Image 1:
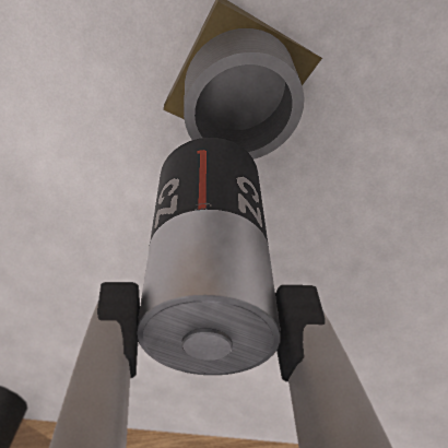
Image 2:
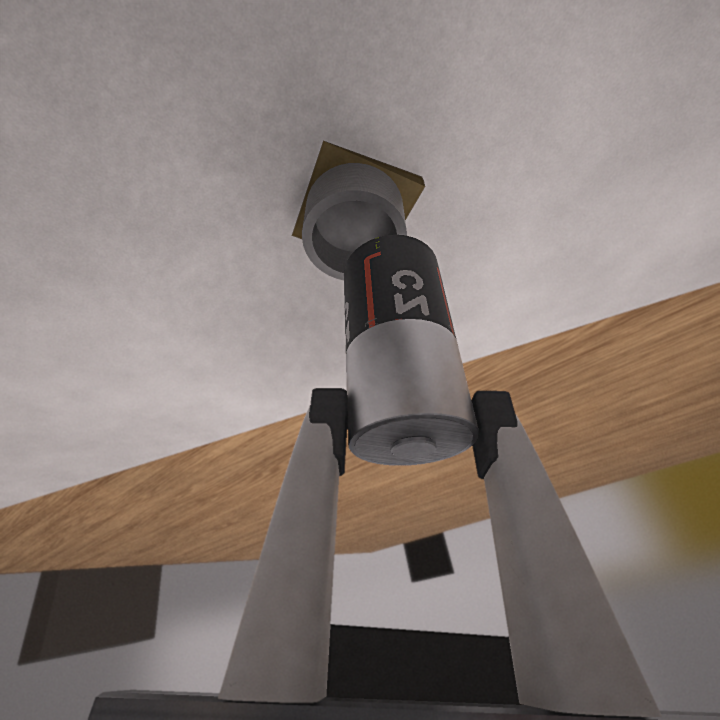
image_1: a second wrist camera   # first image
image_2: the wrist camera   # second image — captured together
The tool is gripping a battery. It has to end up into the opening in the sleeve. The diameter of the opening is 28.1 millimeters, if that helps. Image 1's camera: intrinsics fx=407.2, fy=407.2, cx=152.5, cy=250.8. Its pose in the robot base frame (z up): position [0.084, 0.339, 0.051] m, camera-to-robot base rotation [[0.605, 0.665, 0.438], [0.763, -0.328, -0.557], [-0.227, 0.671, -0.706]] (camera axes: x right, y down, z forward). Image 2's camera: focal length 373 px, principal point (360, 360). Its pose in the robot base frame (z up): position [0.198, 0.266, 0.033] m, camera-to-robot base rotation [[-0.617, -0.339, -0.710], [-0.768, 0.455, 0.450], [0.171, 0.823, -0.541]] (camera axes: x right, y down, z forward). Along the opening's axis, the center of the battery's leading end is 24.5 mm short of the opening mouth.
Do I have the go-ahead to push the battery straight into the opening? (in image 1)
No. Swing the battery's tail end 3 degrees away from the viewer, pivoting on its leading end. Move the battery 11 mm to the right and 4 mm toward the viewer. Then guide it straight in.
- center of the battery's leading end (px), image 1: (208, 180)
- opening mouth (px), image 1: (242, 112)
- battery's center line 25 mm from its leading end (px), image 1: (207, 245)
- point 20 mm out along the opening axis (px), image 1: (248, 151)
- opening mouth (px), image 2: (354, 240)
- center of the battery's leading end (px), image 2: (390, 273)
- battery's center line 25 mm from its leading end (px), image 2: (400, 345)
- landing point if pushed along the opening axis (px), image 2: (386, 223)
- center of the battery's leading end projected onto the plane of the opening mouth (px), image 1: (206, 131)
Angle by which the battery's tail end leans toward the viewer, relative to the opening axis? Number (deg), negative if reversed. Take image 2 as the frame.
-3
